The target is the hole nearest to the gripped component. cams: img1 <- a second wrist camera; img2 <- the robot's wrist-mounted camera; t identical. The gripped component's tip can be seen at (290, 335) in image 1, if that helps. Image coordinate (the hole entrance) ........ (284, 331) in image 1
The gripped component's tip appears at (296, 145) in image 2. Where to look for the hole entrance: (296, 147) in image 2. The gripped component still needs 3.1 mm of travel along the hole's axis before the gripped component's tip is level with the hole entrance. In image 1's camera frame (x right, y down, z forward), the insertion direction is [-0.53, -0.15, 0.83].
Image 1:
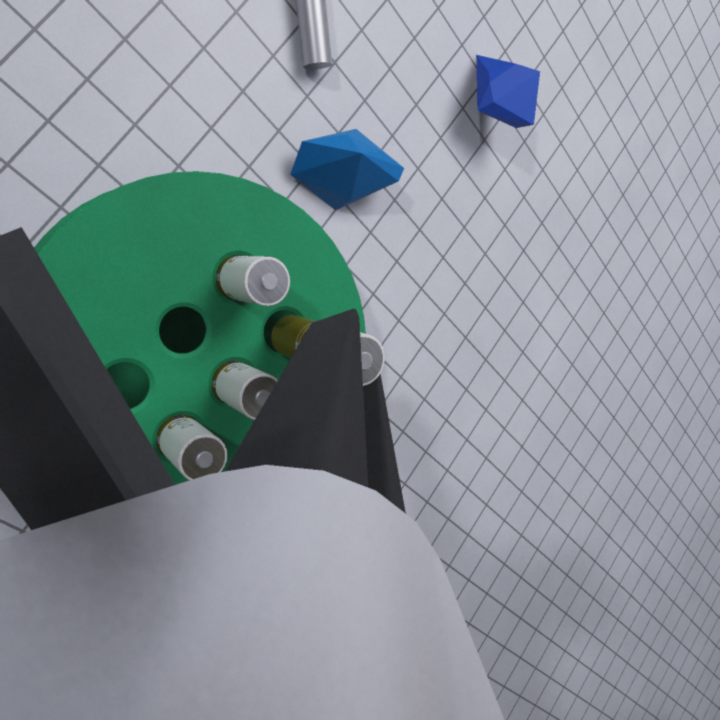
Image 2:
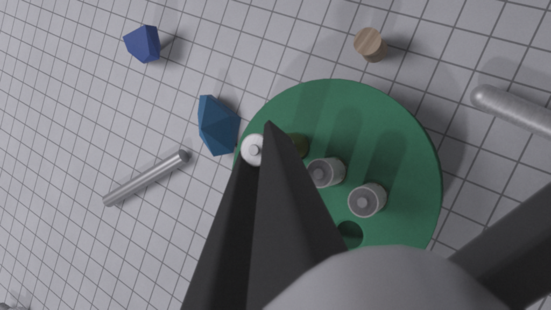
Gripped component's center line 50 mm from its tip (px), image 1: (362, 360)
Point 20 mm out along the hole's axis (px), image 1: (311, 339)
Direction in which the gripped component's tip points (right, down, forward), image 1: [-0.49, -0.17, 0.86]
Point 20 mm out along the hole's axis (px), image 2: (282, 147)
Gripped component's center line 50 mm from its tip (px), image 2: (254, 149)
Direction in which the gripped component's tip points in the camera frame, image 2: [0.41, -0.05, 0.91]
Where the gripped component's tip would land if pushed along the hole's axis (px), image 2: (298, 145)
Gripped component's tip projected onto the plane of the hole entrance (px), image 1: (286, 334)
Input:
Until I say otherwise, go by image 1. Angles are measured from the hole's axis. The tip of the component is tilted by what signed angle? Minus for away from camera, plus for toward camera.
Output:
-3°
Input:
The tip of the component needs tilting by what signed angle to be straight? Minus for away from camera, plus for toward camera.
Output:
+3°
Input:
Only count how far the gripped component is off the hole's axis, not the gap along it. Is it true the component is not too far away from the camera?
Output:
No
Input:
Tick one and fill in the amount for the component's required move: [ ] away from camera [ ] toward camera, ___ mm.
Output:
Toward camera, 1.0 mm
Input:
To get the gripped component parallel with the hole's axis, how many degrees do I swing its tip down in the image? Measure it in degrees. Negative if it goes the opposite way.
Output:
+1
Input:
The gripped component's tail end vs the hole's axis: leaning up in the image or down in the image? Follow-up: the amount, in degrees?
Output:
Down, 1 degree
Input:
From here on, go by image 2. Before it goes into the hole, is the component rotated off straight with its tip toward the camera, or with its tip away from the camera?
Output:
It's rotated with its tip away from the camera.
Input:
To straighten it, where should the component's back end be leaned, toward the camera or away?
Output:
It should be leaned away from the camera.
